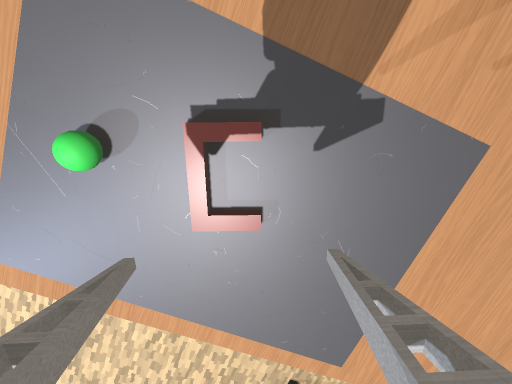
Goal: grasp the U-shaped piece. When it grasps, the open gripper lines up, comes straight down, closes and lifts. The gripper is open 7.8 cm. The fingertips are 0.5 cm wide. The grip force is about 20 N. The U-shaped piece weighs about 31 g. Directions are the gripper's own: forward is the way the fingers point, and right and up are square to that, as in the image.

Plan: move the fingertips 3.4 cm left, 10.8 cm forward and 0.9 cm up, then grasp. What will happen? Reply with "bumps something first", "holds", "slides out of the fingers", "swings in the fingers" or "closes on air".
holds

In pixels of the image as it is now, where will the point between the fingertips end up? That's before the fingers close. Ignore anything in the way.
(200, 179)

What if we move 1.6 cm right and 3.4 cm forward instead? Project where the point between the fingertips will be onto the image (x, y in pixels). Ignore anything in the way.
(266, 222)

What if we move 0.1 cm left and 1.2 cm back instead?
(226, 277)

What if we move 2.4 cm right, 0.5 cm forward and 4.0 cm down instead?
(287, 324)

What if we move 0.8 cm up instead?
(230, 241)

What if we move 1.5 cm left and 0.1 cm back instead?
(193, 262)

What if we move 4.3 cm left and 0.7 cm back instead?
(116, 274)

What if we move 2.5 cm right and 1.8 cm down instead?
(292, 292)

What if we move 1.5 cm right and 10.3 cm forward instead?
(259, 189)
